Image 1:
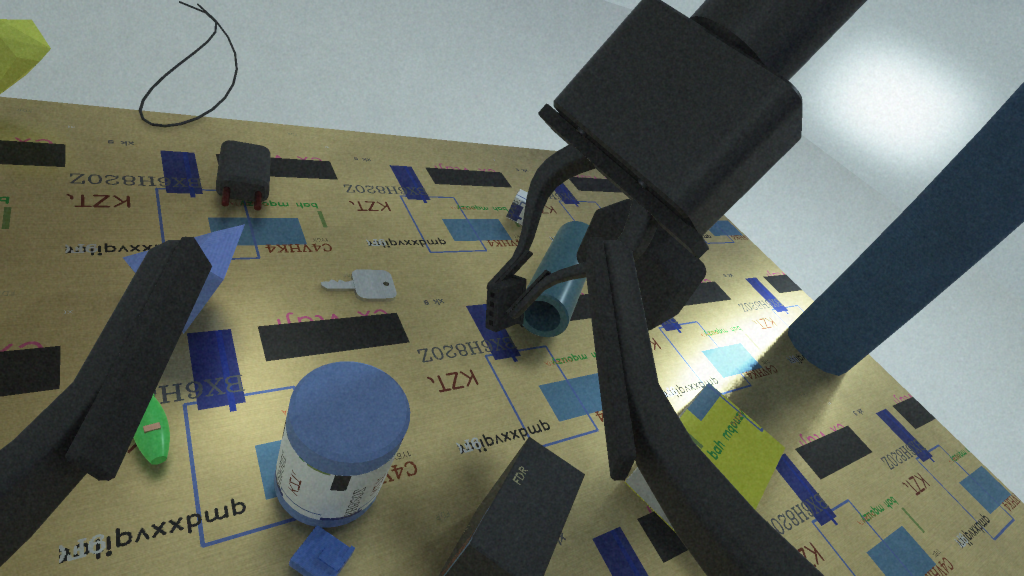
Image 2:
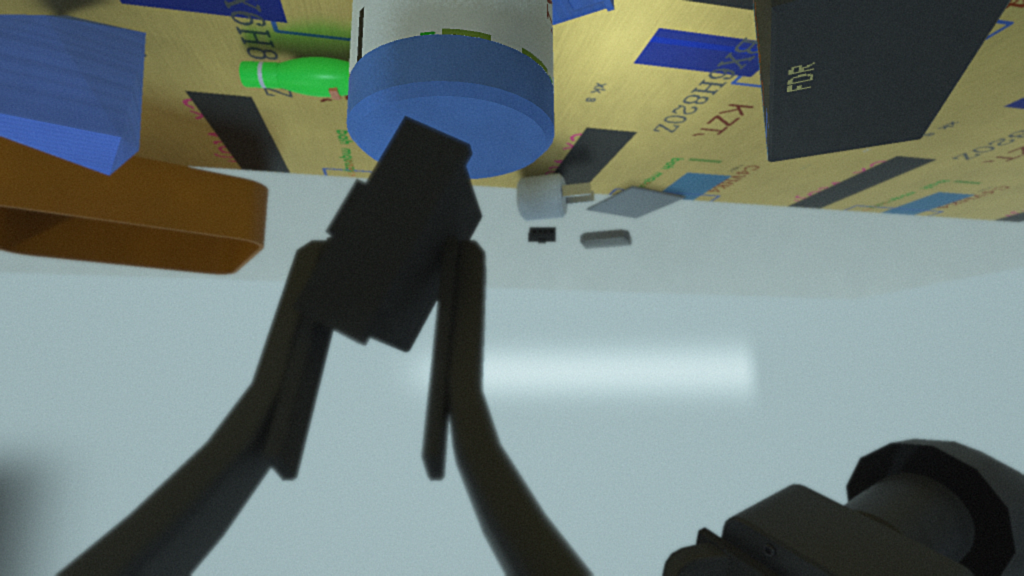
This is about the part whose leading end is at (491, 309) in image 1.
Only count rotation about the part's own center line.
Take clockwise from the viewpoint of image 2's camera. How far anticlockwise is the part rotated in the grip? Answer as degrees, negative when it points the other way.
-27
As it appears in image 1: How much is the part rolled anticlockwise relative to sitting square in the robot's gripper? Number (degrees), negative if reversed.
27
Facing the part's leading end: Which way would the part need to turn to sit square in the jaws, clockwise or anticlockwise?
clockwise
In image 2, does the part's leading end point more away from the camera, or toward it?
away
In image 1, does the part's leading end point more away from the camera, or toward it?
toward
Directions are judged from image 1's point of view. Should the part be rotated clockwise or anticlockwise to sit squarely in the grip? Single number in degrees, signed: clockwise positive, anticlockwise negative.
27
